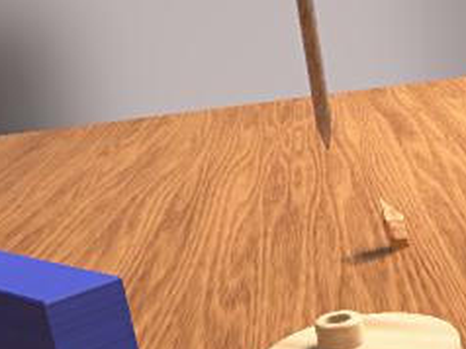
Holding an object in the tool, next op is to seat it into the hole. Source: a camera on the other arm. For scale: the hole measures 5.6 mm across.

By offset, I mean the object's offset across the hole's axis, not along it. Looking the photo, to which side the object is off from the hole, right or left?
Right
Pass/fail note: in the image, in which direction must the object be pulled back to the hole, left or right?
Left
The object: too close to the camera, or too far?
Too far
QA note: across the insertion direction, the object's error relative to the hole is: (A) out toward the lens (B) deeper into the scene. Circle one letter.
B
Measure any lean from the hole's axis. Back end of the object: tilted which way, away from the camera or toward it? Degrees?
Toward the camera, 9°
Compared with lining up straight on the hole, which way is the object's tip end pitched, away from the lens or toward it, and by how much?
Away from the lens, 9°
